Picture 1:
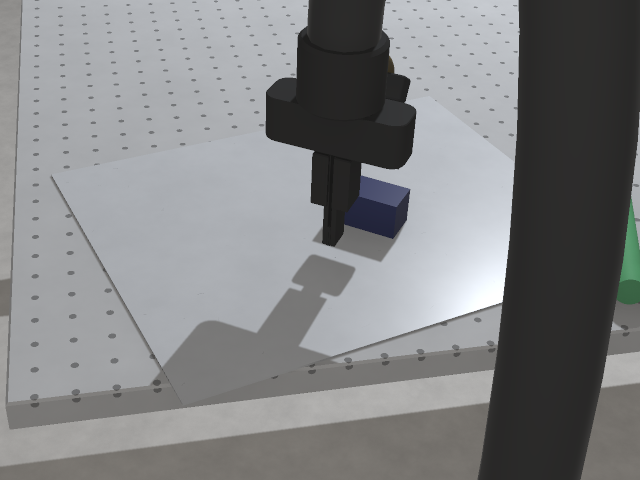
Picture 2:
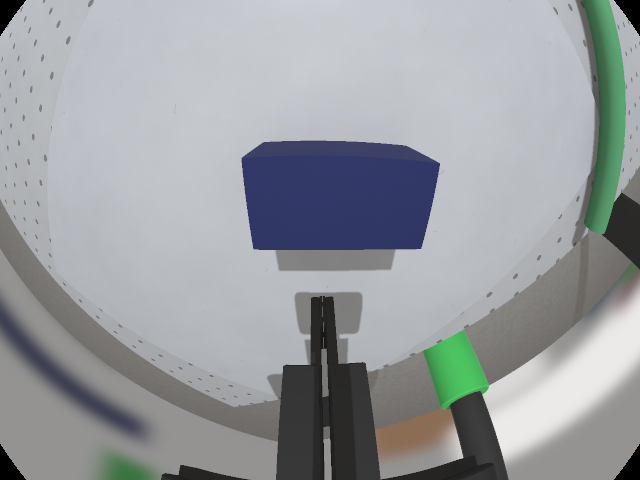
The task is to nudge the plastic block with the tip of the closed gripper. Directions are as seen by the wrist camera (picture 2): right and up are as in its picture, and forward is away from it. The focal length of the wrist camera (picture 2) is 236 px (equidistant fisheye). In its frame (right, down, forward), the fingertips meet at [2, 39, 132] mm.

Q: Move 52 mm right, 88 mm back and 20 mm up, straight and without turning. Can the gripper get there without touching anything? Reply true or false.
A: true

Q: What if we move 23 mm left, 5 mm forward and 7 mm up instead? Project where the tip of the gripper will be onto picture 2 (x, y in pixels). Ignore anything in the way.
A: [284, 294]

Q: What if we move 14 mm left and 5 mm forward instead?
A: [299, 306]

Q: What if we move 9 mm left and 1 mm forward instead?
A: [306, 308]
